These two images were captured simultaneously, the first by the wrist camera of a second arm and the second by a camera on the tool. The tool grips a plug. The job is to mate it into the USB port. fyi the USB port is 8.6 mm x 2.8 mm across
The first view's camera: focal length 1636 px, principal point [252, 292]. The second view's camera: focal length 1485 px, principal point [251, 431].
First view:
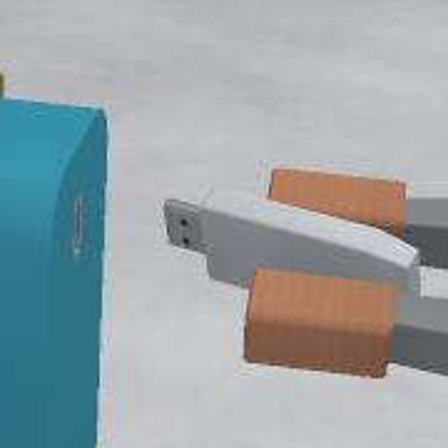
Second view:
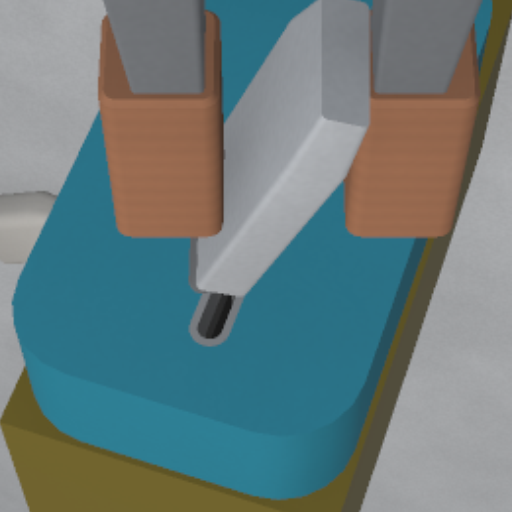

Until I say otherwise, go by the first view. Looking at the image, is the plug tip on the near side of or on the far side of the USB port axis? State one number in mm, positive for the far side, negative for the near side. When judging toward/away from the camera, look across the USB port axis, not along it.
-0.3
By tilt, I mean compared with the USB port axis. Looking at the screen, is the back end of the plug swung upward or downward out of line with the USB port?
downward
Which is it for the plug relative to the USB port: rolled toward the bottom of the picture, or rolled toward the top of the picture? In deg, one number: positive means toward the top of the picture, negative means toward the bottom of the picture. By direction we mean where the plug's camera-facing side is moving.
-19
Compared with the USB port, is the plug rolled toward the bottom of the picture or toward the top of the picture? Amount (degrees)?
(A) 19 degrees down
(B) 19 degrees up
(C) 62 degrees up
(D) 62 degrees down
A
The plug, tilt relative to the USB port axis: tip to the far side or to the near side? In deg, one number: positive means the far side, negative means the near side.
19
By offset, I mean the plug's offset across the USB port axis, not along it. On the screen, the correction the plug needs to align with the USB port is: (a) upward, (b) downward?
(b) downward
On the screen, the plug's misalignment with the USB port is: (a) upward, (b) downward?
(a) upward
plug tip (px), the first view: [169, 221]
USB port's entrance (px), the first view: [77, 228]
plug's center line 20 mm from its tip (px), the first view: [292, 255]
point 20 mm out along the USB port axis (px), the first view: [211, 244]
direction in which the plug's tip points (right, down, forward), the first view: [-0.89, -0.26, 0.38]
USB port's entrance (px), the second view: [218, 306]
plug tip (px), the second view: [200, 257]
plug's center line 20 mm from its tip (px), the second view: [266, 167]
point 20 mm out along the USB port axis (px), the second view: [214, 203]
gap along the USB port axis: 13.4 mm
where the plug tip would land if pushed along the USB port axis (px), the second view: [204, 323]
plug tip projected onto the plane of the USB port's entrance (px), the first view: [78, 210]
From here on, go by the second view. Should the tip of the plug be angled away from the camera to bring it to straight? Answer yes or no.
no
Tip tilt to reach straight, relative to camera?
8° toward the camera.
